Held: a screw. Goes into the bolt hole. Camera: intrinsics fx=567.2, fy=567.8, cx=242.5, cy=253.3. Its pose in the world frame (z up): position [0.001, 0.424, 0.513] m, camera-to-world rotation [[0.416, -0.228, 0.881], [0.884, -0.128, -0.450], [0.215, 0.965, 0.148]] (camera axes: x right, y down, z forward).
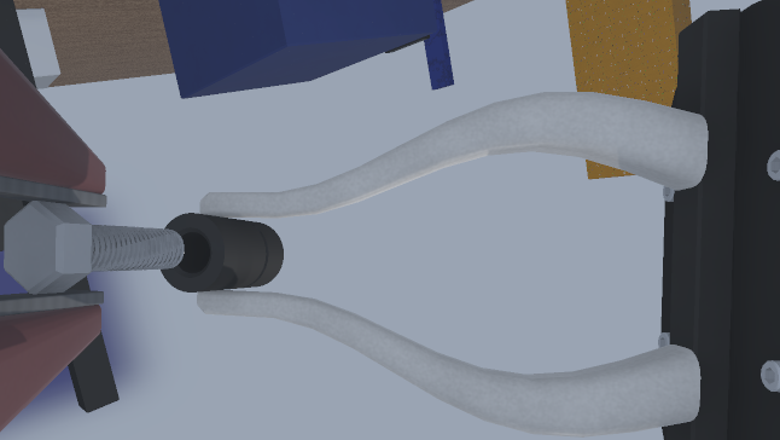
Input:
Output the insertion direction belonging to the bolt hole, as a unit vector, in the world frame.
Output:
[0.97, 0.00, 0.24]
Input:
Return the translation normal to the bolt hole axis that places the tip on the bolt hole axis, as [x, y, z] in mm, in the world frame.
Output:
[-0.1, -1.6, 0.4]
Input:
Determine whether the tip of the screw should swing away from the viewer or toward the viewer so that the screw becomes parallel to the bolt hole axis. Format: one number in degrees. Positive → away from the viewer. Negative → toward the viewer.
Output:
+2
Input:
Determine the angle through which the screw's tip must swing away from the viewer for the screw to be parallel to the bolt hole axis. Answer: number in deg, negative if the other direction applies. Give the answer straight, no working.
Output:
+2
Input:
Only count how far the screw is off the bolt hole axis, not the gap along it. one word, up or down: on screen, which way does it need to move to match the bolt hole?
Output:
down
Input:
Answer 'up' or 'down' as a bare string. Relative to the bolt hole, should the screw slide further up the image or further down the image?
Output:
down
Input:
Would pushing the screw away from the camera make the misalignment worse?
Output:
No
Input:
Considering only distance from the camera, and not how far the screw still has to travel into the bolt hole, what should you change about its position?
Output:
Move it farther from the camera
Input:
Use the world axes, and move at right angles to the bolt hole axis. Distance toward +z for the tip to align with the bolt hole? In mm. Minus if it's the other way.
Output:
0
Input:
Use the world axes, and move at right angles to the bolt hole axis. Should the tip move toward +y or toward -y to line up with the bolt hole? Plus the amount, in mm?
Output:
-y, 2 mm
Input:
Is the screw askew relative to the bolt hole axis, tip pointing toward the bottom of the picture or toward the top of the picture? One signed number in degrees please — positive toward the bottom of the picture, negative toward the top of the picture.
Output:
-1
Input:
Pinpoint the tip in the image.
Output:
[169, 249]
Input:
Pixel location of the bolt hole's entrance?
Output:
[189, 252]
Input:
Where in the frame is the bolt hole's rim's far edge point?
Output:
[172, 252]
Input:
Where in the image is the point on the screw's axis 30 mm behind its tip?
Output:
[50, 247]
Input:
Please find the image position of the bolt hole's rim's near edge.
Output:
[207, 253]
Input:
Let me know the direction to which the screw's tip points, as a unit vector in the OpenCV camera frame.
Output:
[0.49, 0.00, 0.87]
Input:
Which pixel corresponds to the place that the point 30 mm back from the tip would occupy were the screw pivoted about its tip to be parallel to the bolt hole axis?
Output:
[55, 244]
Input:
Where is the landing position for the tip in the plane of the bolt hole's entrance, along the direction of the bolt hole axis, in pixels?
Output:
[195, 250]
